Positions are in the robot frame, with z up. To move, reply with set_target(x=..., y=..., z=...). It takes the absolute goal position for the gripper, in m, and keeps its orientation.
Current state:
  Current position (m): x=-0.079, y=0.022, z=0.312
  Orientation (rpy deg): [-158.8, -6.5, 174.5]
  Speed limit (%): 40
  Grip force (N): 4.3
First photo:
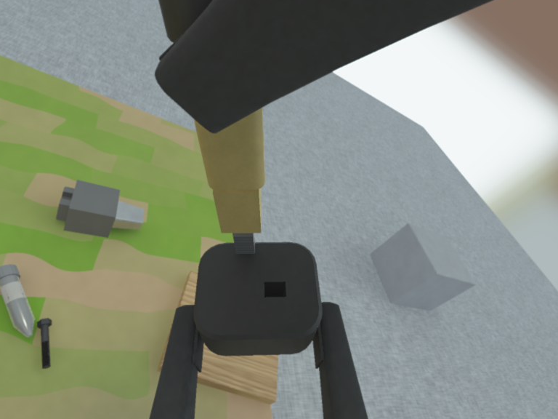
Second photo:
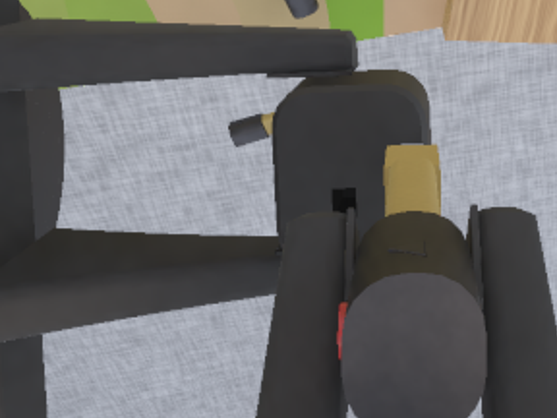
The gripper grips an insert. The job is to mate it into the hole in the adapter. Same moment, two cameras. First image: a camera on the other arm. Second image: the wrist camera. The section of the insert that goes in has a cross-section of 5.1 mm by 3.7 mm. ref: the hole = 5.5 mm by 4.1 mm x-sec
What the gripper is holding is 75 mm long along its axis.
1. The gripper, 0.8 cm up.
set_target(x=-0.079, y=0.022, z=0.320)
